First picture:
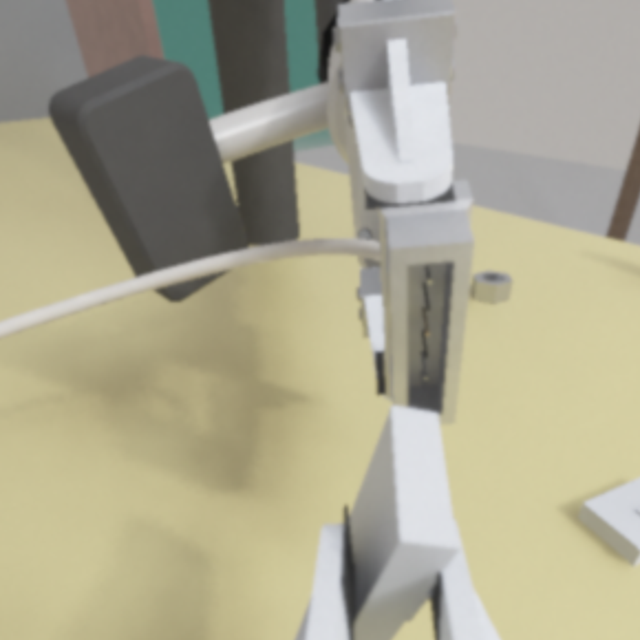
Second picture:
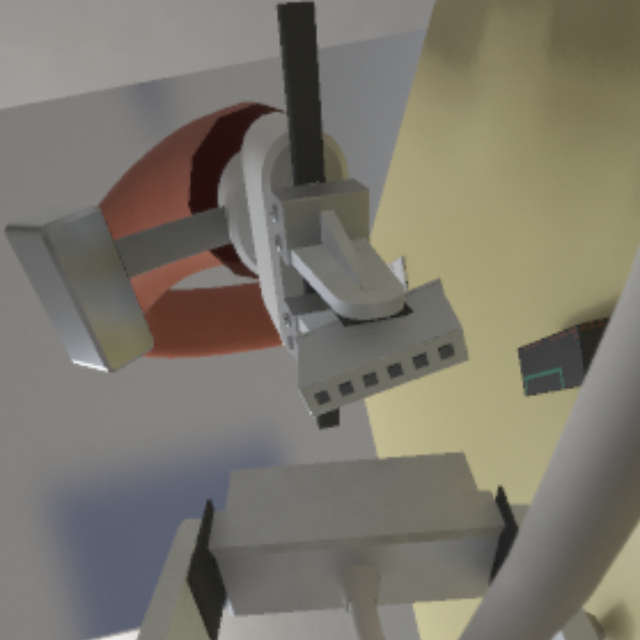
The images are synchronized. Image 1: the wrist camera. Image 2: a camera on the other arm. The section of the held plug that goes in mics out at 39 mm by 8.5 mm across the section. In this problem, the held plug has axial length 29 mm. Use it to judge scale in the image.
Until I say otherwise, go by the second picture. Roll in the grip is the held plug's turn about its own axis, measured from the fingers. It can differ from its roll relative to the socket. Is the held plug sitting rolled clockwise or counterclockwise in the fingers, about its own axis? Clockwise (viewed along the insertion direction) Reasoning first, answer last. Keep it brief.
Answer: Across its leading end, its midline runs from [305, 404] to [466, 344]
Square in the fingers, that would run from [298, 382] to [467, 368]
So it's rolled about 18° clockwise
So: clockwise

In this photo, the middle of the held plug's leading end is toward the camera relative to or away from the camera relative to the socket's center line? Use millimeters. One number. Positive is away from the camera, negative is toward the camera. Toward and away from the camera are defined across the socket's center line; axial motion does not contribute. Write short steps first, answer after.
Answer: The second picture: leading end at [382, 375], socket at [348, 490]
The first picture: leading end at [384, 477], socket at [427, 350]
Let g be the gap along the axis, d the offset away from the second picture's camera, and s the offset to the right in the second picture
s ≈ 11.5 mm
In the second picture it looks 25.7 mm out along the axis: 0.65 g - 0.76 d + 0.06 s = 25.7
In the first picture it looks -12.4 mm across the axis (right is positive): 0.96 d - 0.27 s = -12.4
Solving: g = 27.2 mm, d = -9.7 mm
So: -9.7

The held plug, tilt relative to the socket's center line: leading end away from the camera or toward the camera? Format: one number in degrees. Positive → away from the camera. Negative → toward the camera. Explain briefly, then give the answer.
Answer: Leading end at [382, 375]
20 mm back along its center line: [373, 337]
If it were straight, that would be at [373, 337]
The difference has a component of 0.0 px toward the camera
At about 3.69 px/mm, that's 0.0 / 3.69 = 0.0 mm
Its tail end leans asin(0.0 / 20) = 0° that way
So: 0

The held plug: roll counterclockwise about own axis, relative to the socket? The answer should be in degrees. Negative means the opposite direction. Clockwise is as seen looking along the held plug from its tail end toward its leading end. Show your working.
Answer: Across its leading end, its midline runs from [305, 404] to [466, 344]
Matched to the socket, that would run from [298, 382] to [467, 368]
So it's rolled about 18° clockwise
So: -18

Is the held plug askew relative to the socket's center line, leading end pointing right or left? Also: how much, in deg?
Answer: 0 degrees

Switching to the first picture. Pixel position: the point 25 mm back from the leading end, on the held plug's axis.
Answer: [389, 586]

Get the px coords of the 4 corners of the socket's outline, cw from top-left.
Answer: [407, 264], [454, 260], [442, 415], [407, 417]

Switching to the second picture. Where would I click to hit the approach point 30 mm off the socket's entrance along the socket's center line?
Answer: [340, 413]

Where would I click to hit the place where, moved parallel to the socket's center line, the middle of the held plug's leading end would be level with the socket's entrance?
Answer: [399, 443]

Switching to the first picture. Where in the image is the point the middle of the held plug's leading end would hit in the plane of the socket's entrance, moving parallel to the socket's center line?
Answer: [380, 389]
